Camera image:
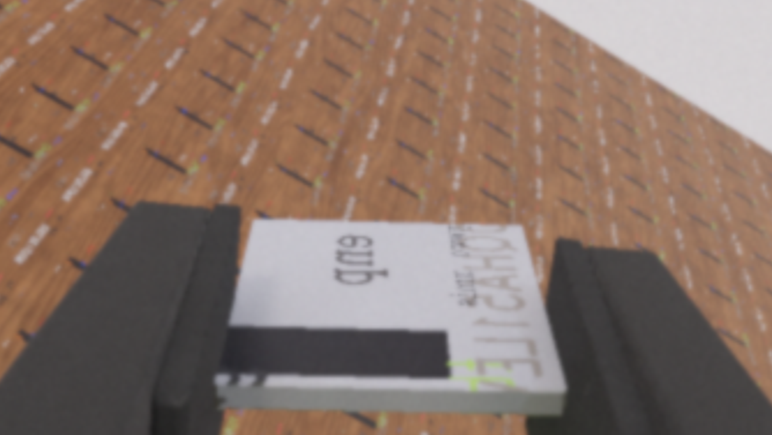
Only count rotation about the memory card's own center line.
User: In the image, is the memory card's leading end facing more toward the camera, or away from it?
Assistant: Away
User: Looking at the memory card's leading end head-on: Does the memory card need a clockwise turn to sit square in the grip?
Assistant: No
